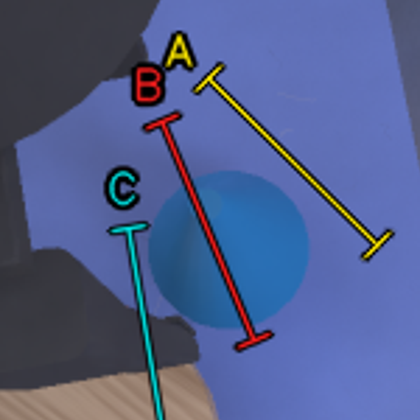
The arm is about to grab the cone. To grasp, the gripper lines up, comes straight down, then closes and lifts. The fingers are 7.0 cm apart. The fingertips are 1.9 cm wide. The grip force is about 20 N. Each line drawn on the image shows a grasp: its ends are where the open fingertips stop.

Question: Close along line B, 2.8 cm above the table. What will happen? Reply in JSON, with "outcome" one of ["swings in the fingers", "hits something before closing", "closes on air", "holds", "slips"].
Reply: {"outcome": "holds"}
